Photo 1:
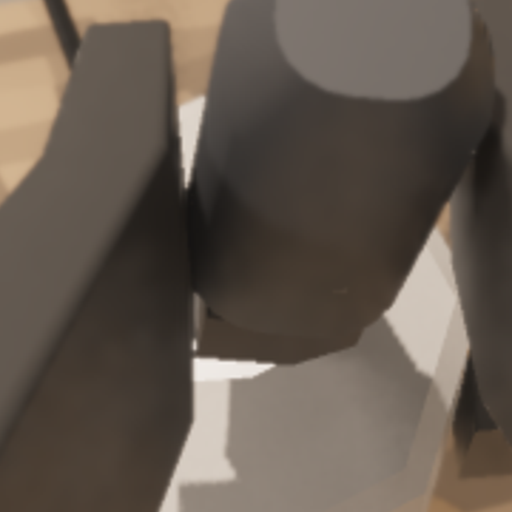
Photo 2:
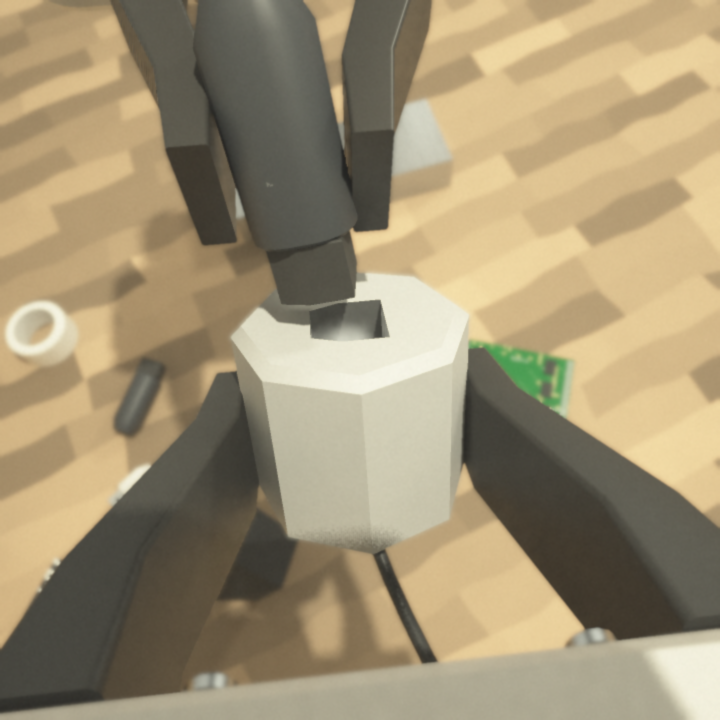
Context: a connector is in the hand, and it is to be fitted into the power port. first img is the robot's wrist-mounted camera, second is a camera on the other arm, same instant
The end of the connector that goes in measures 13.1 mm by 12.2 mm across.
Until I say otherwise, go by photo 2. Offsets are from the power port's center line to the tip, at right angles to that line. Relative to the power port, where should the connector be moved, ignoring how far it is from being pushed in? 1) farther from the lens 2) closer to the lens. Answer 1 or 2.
2
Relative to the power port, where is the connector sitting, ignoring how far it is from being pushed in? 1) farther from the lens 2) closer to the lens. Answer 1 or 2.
1
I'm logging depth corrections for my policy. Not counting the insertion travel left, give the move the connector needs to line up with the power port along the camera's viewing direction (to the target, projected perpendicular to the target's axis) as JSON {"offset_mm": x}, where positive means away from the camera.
{"offset_mm": -1.4}
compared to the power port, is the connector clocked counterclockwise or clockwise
clockwise
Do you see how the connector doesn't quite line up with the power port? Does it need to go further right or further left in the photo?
It needs to go further right.
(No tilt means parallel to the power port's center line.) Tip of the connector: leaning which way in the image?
Right
